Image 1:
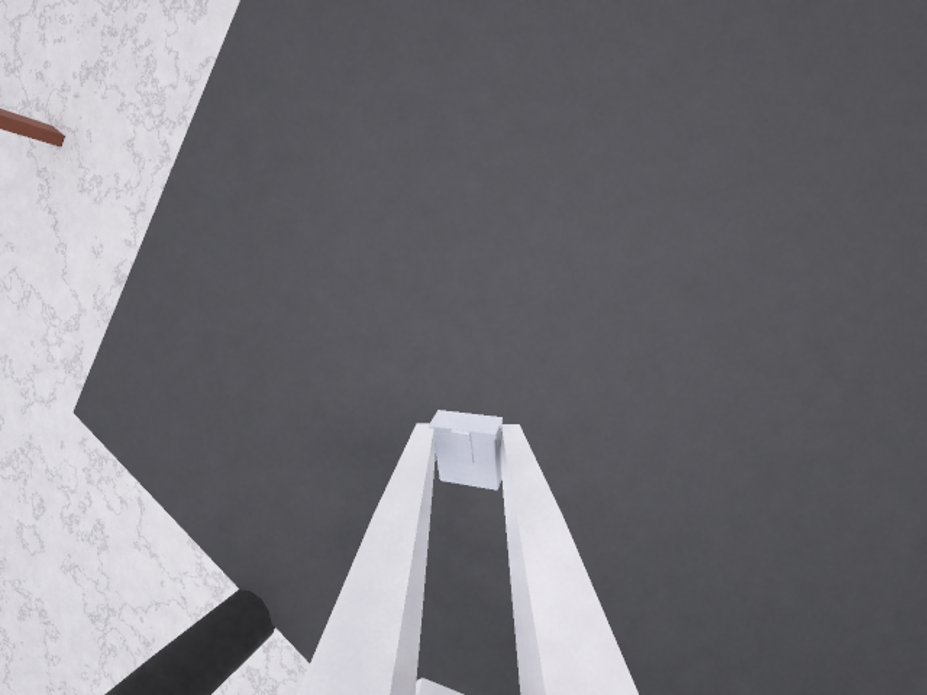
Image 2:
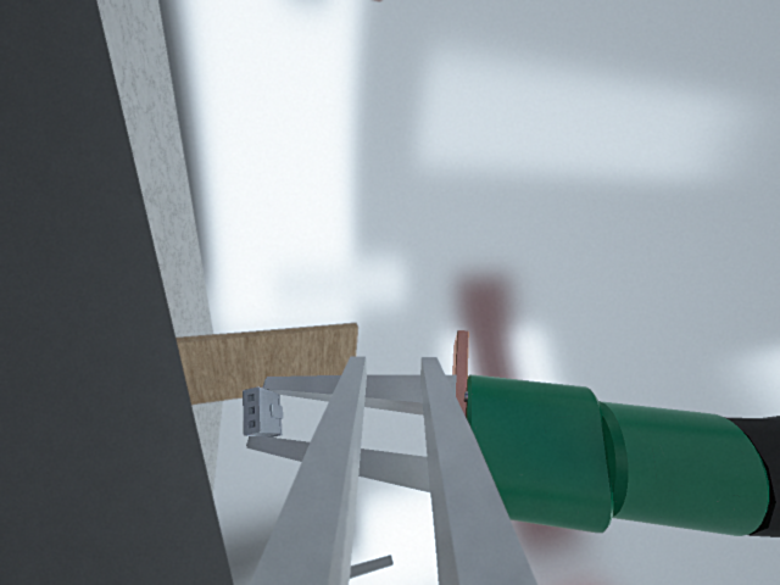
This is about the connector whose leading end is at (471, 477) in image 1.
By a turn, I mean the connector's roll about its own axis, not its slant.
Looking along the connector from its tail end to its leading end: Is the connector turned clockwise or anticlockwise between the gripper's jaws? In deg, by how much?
clockwise, 17.5°
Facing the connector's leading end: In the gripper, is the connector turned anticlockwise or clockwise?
anticlockwise
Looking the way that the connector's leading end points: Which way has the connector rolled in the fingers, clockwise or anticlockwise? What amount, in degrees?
clockwise, 17.5°
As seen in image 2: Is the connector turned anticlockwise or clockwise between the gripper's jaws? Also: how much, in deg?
anticlockwise, 17.5°
